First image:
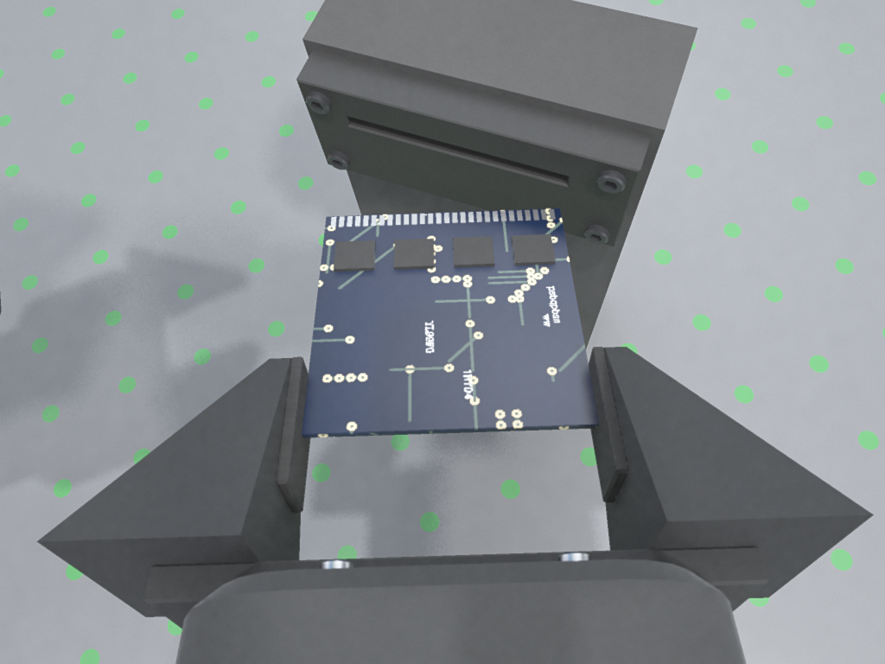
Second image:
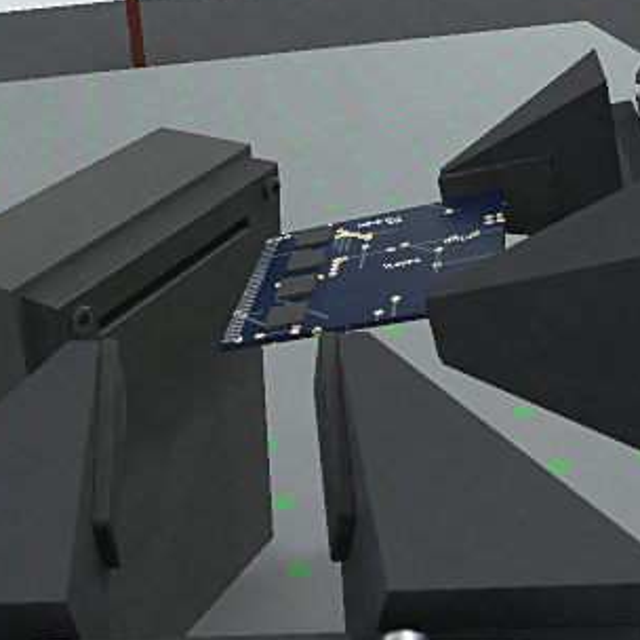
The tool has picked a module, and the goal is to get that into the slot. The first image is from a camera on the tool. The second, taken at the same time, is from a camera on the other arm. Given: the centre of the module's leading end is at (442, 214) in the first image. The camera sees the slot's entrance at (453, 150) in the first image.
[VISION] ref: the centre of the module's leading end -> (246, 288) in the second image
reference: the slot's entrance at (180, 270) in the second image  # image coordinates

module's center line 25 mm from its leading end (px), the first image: (445, 290)
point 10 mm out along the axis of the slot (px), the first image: (439, 181)
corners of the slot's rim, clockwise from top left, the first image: (346, 116), (567, 177), (566, 185), (348, 125)
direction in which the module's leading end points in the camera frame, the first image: [-0.02, -0.80, 0.60]
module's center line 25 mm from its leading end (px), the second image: (346, 270)
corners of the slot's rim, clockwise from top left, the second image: (99, 320), (248, 216), (248, 228), (101, 333)
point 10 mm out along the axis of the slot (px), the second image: (212, 279)
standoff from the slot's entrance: 17.4 mm
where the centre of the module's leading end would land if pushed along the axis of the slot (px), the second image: (189, 272)
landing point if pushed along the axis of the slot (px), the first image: (466, 159)

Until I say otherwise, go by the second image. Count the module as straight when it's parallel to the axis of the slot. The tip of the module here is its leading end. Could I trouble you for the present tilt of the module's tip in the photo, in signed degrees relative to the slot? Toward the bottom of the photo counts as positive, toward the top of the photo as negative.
+25°

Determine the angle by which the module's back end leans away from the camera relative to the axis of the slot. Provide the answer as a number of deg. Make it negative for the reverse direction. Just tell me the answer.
11

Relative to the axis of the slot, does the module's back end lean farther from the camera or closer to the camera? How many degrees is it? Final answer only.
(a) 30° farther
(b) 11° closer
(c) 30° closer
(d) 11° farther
d

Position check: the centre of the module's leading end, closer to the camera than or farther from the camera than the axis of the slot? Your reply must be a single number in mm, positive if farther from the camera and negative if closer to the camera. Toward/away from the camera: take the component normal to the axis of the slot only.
4.2

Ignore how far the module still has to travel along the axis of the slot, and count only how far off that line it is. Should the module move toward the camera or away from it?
toward
